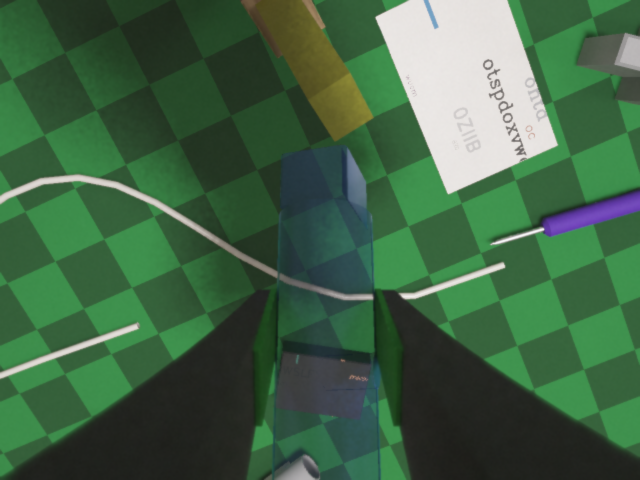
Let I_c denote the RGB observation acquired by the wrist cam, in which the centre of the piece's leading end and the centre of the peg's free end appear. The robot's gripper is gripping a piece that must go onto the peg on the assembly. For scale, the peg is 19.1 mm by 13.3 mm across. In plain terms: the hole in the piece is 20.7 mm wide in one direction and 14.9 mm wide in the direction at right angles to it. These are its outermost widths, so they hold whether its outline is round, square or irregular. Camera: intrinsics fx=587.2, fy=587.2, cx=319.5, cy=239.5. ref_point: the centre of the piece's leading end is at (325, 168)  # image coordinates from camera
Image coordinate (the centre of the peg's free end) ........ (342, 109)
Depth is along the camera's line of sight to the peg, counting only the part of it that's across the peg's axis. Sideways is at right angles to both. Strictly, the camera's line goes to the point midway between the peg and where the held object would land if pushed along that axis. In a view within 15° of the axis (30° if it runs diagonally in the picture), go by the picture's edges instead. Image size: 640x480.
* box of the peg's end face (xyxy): [307, 72, 373, 141]
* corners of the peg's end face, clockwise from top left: (307, 99), (350, 72), (373, 117), (334, 141)
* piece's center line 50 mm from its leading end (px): (326, 349)
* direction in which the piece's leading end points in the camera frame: [0.00, -0.94, 0.35]
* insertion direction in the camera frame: [-0.34, -0.73, 0.60]
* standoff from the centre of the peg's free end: 12.7 mm
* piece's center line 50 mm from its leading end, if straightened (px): (401, 313)
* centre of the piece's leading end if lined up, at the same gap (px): (359, 137)
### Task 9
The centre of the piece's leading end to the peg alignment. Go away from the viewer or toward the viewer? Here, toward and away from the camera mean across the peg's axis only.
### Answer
toward
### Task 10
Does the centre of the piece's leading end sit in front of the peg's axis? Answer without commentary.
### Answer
no
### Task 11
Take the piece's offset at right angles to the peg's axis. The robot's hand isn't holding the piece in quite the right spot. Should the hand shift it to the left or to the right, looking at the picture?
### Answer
It should shift it to the right.
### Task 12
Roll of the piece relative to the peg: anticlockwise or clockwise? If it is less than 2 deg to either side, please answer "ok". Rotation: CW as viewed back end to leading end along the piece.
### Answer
clockwise
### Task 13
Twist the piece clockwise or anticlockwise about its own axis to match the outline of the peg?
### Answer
anticlockwise
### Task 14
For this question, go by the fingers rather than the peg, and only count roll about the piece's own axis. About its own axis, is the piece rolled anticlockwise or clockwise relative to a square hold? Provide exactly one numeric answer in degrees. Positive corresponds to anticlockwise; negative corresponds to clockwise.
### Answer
+17
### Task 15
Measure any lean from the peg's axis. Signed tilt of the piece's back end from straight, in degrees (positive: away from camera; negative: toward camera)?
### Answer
+11°
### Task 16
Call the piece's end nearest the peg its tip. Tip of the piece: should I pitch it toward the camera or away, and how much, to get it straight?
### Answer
Away, 11°
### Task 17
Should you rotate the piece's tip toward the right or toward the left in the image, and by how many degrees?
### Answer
Toward the left, 25°
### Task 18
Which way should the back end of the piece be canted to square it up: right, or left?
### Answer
It should be canted right.
